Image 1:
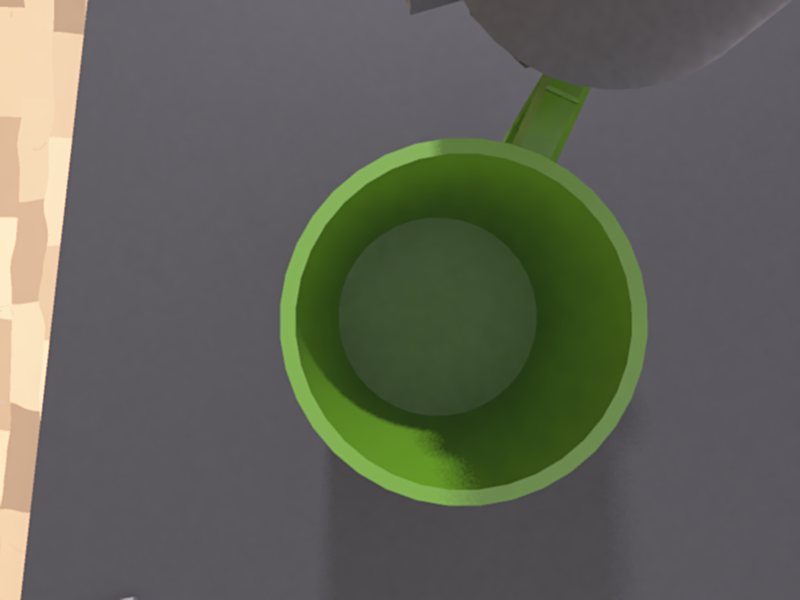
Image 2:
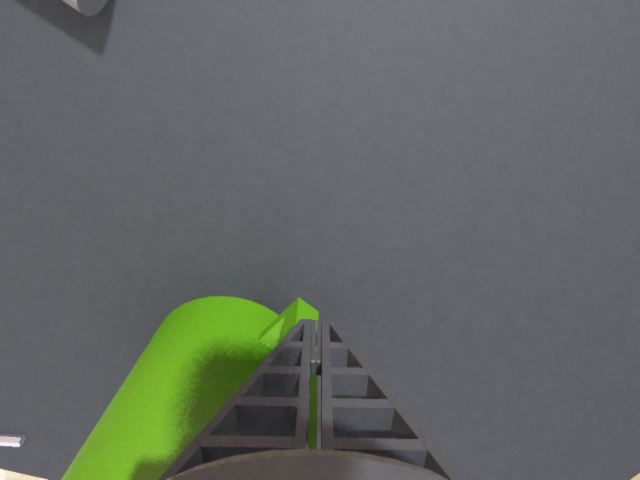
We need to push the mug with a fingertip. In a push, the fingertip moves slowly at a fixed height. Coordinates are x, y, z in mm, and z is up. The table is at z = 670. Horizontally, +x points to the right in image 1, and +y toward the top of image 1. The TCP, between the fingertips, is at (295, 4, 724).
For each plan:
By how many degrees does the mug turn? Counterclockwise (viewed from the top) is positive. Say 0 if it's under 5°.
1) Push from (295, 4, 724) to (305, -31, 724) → -20
